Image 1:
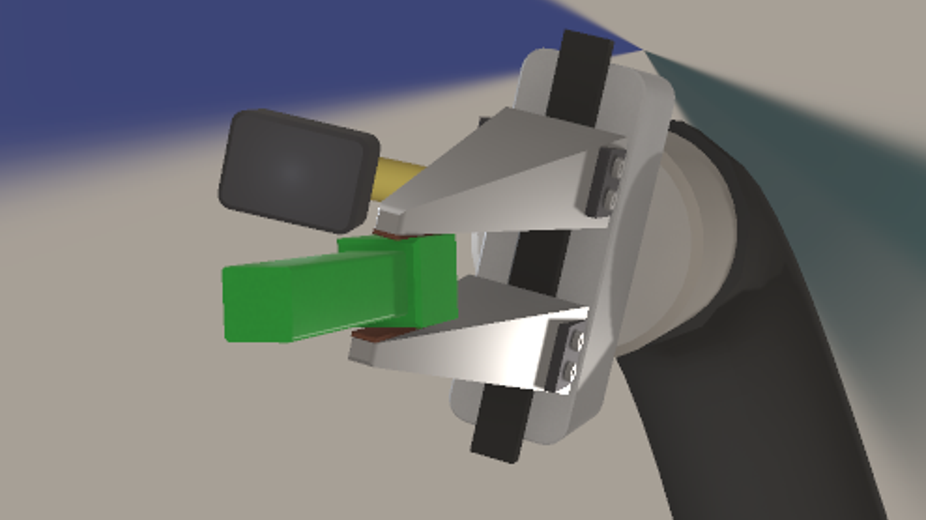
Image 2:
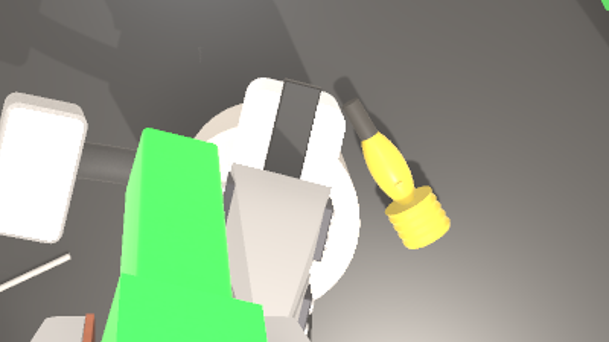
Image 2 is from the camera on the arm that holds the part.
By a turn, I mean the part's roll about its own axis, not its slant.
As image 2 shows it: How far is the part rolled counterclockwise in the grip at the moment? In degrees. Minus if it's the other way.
-15
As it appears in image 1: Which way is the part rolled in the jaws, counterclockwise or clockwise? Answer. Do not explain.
counterclockwise
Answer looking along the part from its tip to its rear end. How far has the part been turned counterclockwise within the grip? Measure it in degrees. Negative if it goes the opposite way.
+15
